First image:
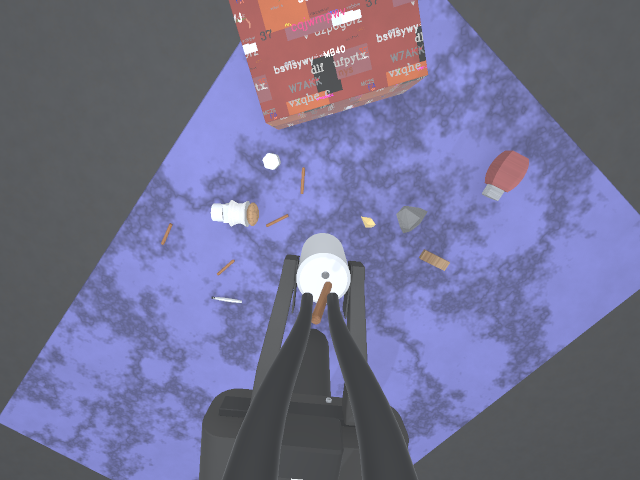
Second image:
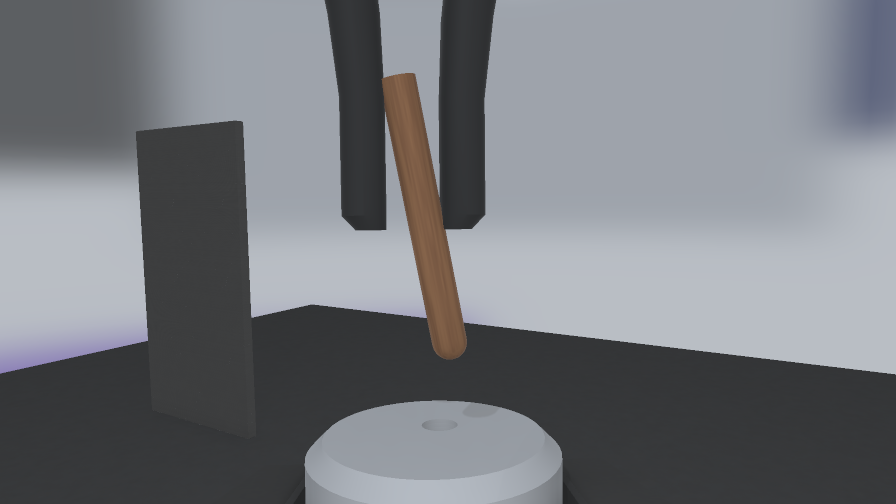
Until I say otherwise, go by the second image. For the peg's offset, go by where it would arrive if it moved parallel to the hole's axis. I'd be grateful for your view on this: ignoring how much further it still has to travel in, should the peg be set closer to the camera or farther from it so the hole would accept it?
farther

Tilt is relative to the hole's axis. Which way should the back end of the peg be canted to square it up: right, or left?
It should be canted right.

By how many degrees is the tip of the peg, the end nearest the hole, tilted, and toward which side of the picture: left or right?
10° to the right

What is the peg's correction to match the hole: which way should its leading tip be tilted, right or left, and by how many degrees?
Left, 10 degrees

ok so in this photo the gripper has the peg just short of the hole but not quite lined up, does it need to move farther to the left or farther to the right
farther to the left

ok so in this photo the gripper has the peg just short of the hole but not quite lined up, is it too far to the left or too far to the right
too far to the right

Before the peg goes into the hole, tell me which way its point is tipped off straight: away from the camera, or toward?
Away
